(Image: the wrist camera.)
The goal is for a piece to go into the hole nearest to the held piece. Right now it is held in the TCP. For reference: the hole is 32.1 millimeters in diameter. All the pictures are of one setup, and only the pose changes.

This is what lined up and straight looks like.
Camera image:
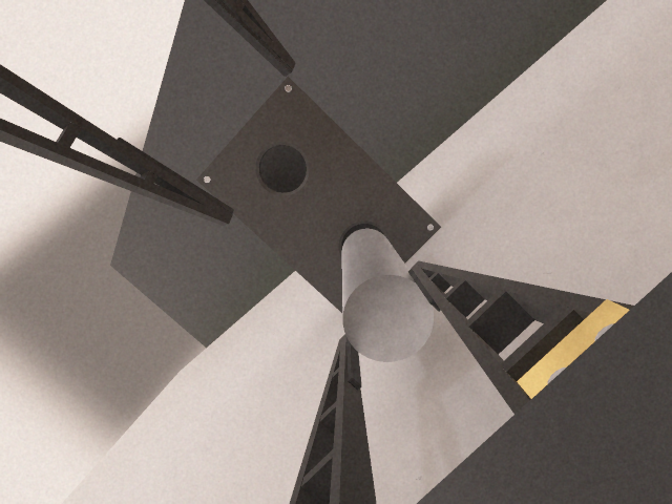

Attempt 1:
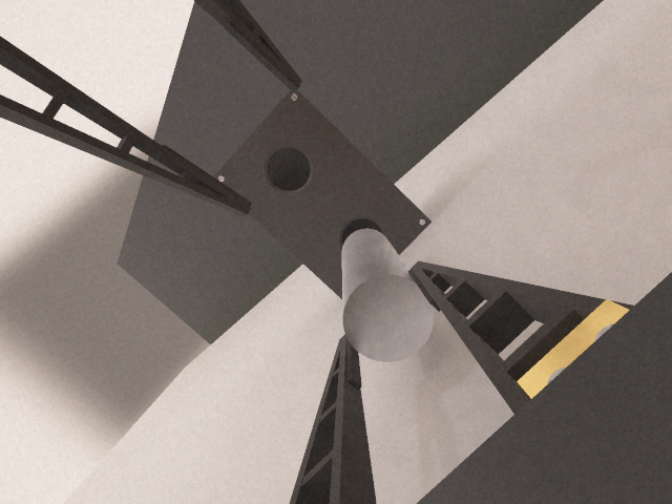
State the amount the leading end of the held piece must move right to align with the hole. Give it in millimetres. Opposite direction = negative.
-0.1
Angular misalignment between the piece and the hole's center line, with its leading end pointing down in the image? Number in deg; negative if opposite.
0.0
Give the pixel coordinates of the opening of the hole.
(362, 239)
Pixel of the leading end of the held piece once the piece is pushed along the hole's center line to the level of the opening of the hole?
(362, 239)

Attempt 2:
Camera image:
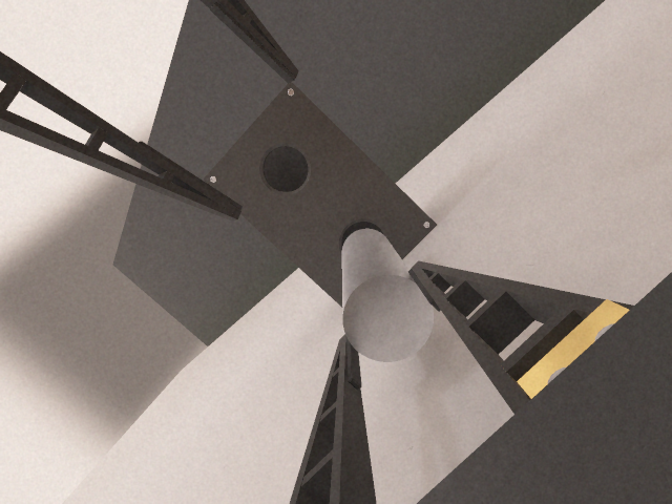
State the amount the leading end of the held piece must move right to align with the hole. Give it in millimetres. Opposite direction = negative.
0.0
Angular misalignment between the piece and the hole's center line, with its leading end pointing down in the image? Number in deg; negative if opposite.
0.0
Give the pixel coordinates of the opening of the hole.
(363, 243)
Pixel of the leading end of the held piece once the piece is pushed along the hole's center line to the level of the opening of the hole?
(363, 243)

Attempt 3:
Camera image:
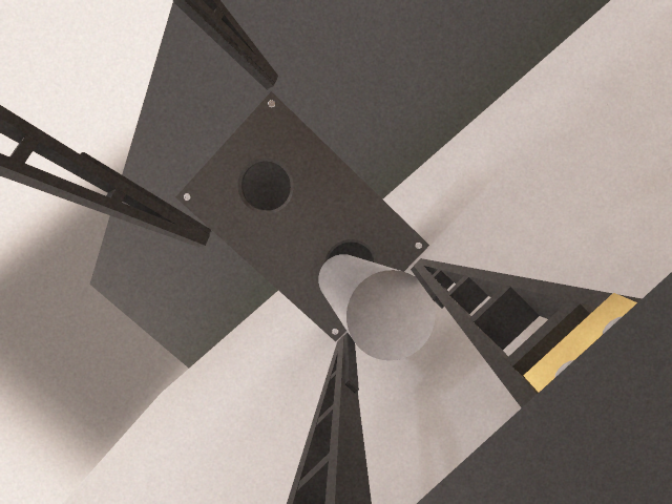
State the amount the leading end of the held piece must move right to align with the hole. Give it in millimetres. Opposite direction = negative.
5.8
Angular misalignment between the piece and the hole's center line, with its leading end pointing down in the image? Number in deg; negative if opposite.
5.8
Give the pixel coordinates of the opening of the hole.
(351, 266)
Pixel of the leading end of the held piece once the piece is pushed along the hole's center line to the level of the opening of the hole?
(342, 274)

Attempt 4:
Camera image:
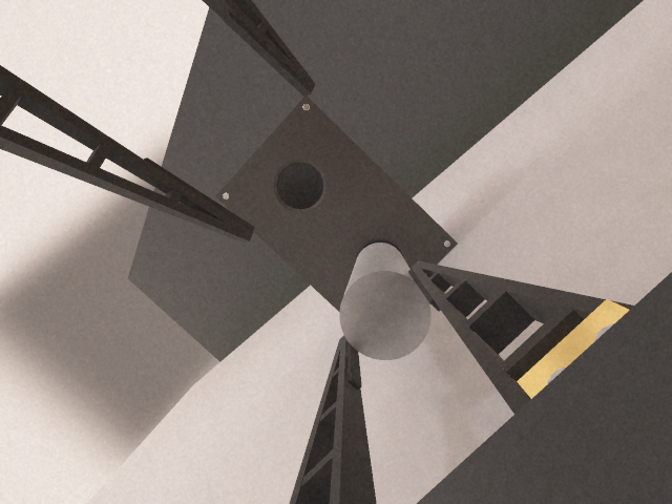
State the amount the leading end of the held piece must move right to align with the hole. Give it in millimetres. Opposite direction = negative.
1.9
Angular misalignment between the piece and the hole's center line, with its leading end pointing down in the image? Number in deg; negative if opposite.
2.6
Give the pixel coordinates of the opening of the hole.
(380, 263)
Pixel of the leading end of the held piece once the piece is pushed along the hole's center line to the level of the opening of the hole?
(378, 261)

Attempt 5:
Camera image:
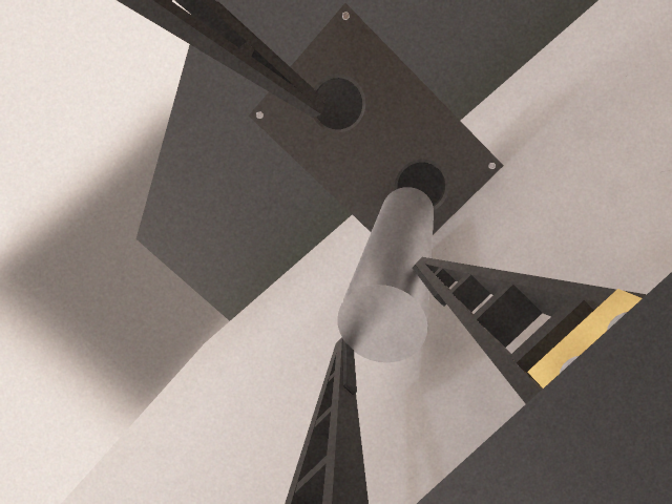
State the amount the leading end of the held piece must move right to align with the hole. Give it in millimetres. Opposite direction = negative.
11.8
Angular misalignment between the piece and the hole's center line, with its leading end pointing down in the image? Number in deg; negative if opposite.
-10.6
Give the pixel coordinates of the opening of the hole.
(421, 186)
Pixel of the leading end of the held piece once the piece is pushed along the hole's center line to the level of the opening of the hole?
(403, 207)

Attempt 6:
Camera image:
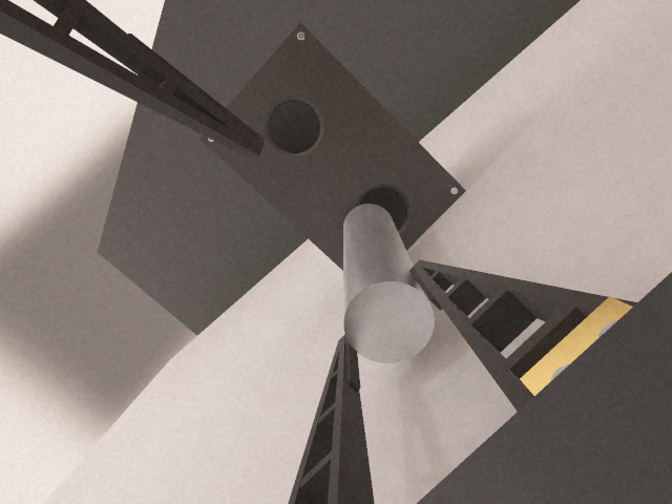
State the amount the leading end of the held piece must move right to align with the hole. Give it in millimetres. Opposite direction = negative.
9.9
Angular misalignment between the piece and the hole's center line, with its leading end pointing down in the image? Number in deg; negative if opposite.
-6.4
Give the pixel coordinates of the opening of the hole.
(383, 212)
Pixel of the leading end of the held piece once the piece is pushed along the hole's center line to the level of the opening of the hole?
(367, 226)

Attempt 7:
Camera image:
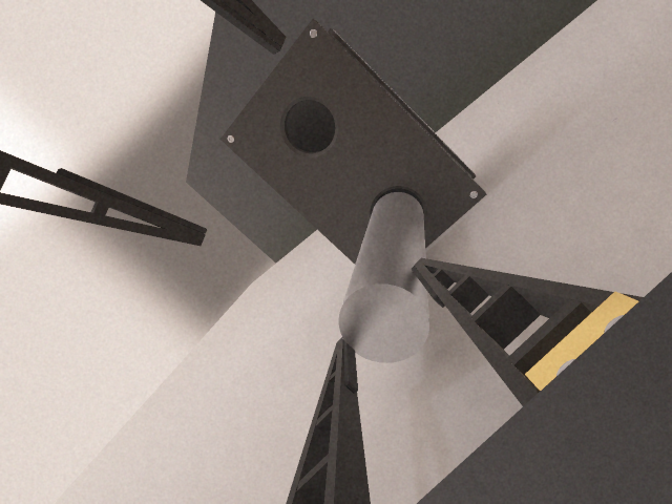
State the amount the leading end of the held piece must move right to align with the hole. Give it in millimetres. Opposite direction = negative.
0.1
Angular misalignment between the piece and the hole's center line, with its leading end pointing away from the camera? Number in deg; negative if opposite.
-0.2
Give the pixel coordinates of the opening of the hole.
(398, 214)
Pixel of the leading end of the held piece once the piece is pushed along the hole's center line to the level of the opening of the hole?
(398, 214)
